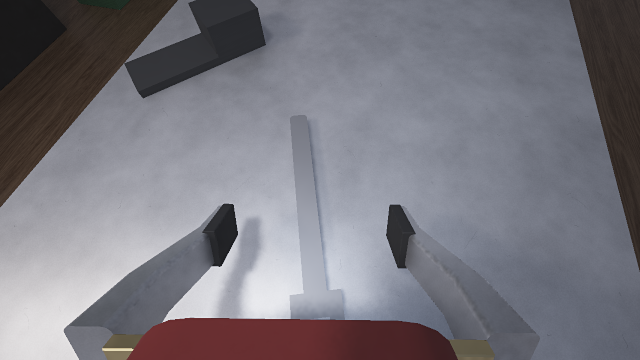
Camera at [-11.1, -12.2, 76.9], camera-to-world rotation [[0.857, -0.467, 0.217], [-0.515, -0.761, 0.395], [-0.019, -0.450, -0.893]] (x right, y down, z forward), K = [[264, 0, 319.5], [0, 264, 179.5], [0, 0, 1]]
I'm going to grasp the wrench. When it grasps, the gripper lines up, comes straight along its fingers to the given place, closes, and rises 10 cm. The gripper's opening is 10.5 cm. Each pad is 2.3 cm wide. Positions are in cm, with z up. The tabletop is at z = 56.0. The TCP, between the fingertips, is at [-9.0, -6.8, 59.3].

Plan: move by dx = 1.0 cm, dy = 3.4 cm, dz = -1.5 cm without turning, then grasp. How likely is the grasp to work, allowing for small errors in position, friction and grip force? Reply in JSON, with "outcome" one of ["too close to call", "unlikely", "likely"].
{"outcome": "too close to call"}
